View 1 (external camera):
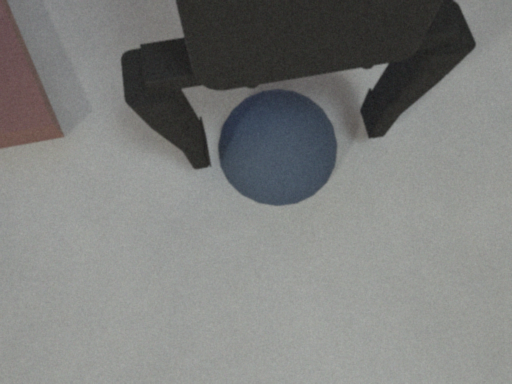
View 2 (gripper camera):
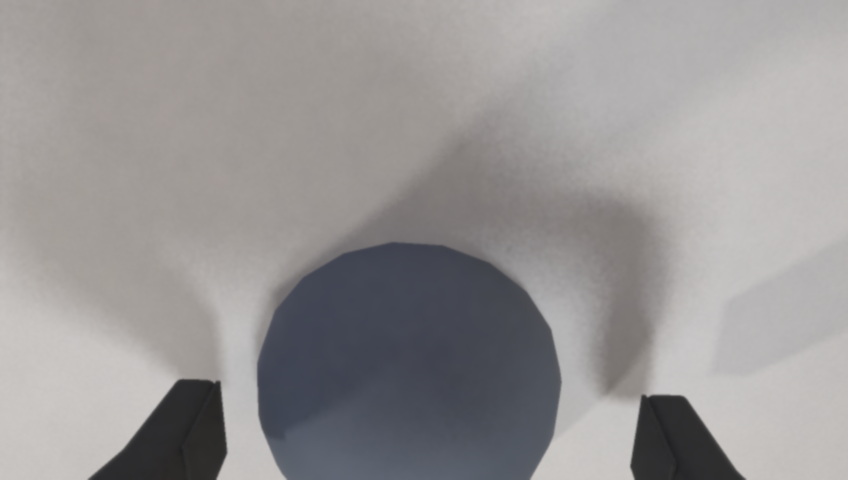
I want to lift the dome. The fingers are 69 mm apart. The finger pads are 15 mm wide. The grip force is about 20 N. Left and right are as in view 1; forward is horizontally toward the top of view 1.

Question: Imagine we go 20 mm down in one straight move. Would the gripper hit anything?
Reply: Yes.
